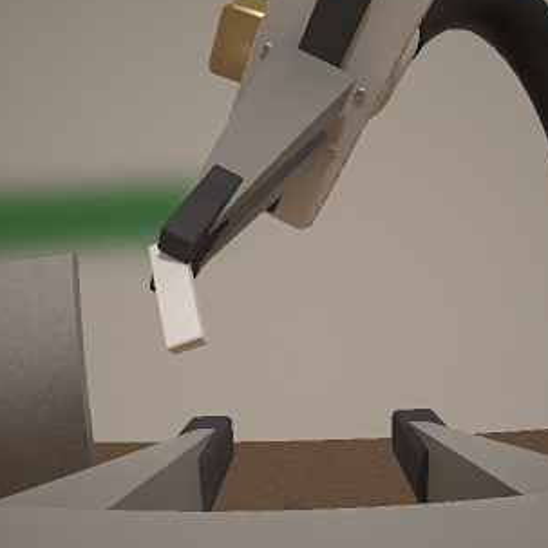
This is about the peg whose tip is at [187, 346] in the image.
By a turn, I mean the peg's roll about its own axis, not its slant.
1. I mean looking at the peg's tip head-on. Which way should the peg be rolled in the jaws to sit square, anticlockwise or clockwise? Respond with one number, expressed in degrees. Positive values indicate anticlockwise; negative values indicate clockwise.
-30
